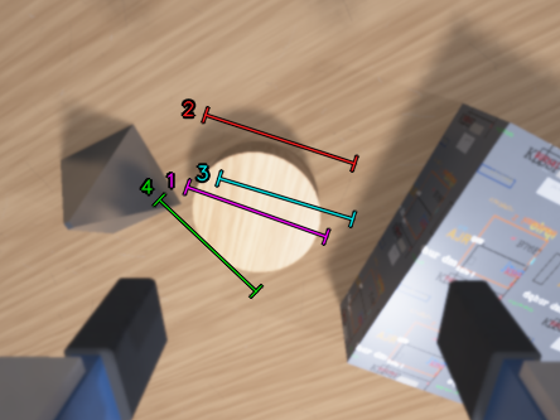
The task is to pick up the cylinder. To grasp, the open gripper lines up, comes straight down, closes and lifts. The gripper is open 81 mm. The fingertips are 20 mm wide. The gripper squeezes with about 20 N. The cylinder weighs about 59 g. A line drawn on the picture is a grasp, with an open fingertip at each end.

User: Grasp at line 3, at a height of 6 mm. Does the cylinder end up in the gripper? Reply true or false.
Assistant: false
